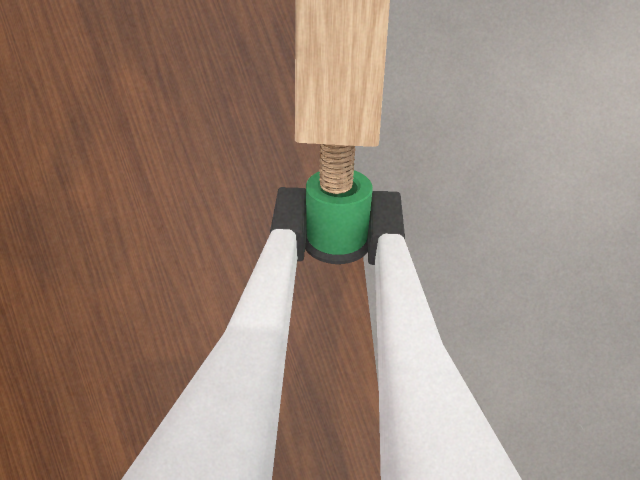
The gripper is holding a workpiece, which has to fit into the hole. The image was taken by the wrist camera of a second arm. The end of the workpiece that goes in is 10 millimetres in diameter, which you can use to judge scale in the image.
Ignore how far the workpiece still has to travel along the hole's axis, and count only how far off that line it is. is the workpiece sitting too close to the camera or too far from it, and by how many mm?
too close to the camera, 4.1 mm
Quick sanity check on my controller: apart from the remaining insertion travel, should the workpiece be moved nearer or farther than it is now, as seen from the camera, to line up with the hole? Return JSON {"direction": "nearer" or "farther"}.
{"direction": "farther"}
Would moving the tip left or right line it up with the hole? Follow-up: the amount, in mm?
1.0 mm right
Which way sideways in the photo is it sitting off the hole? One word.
left
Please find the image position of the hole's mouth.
(339, 184)
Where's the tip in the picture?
(336, 184)
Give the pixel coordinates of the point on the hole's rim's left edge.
(320, 184)
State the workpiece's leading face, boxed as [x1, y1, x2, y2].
[319, 175, 352, 194]
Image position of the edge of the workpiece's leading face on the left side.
(319, 184)
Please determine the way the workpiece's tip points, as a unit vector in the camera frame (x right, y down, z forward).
[-0.01, 0.75, 0.66]
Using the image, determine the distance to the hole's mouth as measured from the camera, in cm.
13.0 cm
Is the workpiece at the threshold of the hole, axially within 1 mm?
No
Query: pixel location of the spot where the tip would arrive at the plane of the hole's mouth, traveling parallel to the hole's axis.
(335, 192)
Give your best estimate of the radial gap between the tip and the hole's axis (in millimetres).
4.2
